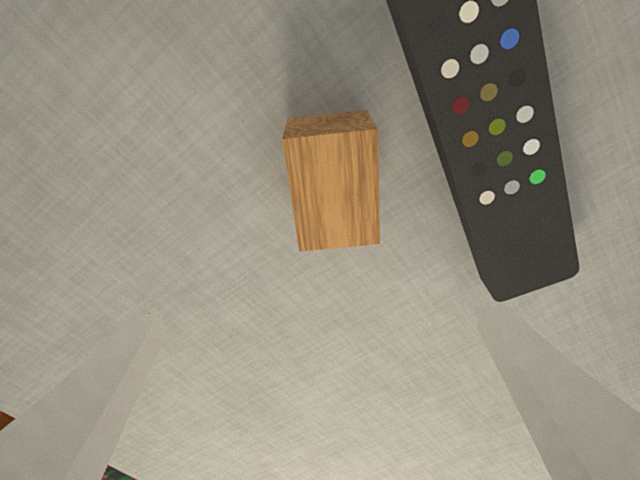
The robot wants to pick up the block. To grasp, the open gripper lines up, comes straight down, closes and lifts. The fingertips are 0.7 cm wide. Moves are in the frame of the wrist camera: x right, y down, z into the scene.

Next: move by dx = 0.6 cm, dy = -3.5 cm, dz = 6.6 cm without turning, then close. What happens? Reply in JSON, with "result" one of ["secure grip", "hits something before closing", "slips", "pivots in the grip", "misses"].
{"result": "misses"}

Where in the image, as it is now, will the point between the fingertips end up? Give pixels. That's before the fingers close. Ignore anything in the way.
(335, 200)
